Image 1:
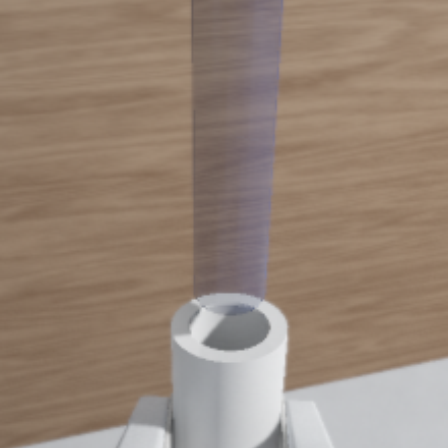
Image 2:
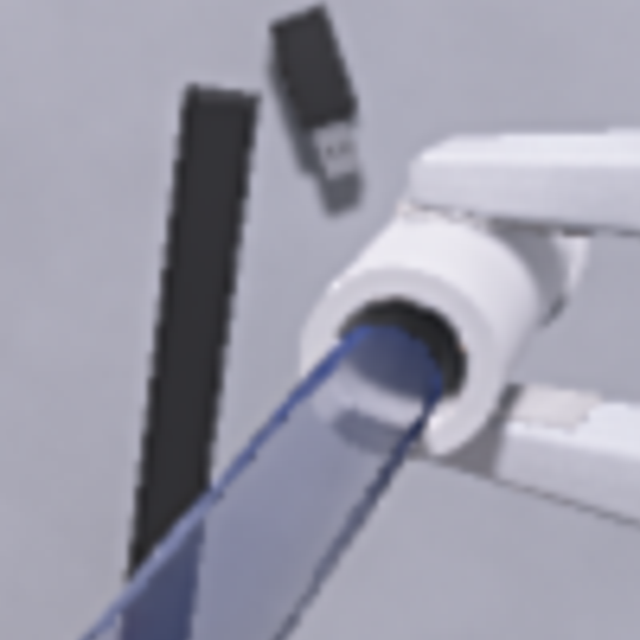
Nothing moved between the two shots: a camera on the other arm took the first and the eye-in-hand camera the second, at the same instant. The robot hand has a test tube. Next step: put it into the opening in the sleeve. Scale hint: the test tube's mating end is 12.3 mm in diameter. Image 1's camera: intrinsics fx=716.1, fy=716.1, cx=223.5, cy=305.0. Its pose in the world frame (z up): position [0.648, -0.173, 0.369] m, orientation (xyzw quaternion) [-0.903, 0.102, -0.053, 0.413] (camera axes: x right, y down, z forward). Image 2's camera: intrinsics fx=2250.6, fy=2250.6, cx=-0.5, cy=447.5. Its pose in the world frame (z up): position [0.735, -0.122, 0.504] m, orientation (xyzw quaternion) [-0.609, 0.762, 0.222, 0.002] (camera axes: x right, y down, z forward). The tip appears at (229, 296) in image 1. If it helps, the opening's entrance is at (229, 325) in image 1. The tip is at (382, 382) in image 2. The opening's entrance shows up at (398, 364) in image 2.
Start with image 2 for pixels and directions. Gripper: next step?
It's lined up and straight, so slide it straight in.
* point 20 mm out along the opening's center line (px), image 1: (232, 225)
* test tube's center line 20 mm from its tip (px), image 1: (232, 190)
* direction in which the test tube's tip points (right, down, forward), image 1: [-0.02, 0.82, 0.57]
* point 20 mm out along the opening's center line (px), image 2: (352, 426)
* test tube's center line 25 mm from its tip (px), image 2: (319, 465)
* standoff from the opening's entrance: 5.8 mm
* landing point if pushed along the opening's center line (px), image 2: (395, 365)
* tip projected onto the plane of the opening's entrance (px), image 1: (228, 324)
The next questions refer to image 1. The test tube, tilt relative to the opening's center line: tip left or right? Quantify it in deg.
0.0°
